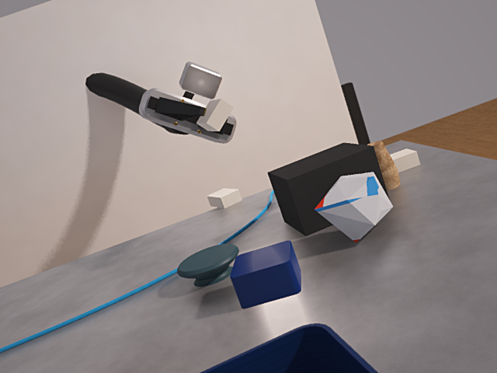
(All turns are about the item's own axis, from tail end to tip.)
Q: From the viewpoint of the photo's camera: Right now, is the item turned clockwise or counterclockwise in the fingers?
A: clockwise

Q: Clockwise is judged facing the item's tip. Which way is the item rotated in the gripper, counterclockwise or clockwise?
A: clockwise

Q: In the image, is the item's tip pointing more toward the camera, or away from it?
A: toward
